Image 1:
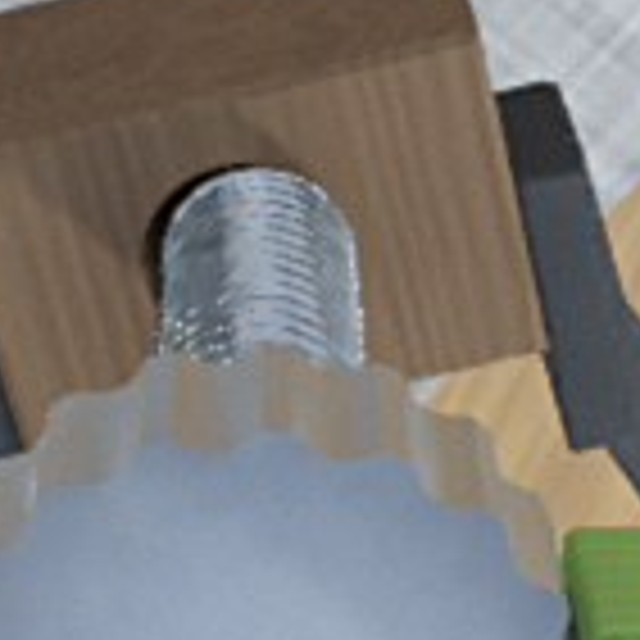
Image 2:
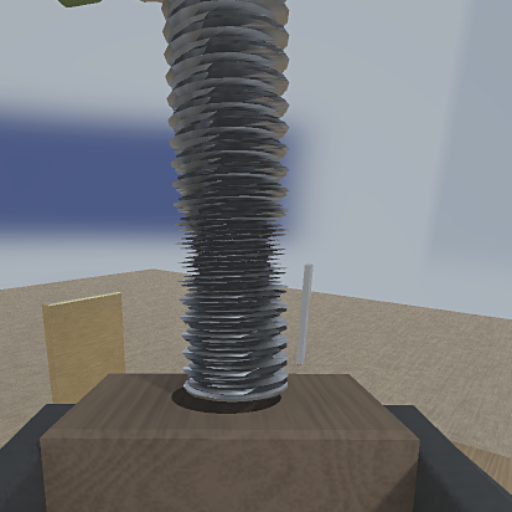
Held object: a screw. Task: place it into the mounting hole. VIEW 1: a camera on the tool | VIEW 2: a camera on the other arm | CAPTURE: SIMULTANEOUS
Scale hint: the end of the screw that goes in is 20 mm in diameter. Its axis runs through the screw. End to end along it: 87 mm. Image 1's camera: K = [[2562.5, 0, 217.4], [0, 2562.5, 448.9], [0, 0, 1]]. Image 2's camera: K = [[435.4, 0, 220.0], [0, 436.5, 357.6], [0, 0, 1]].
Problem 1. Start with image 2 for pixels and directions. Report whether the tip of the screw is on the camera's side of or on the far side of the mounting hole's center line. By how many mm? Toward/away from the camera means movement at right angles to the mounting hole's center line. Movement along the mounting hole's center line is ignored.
0.5 mm to the far side
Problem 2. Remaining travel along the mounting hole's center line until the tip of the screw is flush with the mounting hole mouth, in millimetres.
1.3 mm
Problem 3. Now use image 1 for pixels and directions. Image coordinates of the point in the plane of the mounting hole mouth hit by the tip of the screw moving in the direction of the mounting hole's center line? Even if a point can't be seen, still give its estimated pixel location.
[258, 250]
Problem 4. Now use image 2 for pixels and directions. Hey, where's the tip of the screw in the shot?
[236, 387]
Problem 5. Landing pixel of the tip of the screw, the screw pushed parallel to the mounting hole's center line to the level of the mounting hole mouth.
[236, 394]
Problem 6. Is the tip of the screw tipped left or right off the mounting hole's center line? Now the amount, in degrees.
2 degrees right
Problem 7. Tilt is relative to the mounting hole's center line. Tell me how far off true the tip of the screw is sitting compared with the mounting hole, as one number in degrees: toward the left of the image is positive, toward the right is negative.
-2°
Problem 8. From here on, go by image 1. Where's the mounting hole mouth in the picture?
[242, 259]
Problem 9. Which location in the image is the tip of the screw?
[259, 255]
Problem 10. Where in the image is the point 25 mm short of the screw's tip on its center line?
[258, 360]
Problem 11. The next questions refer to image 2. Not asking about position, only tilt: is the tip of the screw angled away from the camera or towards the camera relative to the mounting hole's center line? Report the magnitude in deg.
1 degree away
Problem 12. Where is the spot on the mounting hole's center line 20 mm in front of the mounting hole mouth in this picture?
[226, 287]
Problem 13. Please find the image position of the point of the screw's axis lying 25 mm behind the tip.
[232, 251]
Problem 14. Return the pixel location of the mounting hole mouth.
[226, 395]
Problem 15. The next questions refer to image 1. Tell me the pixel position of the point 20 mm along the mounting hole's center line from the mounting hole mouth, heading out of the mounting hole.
[245, 337]
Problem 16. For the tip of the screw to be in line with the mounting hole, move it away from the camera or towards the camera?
away
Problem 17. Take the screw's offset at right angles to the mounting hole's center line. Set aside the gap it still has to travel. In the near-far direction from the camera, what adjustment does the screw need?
Move it farther from the camera.
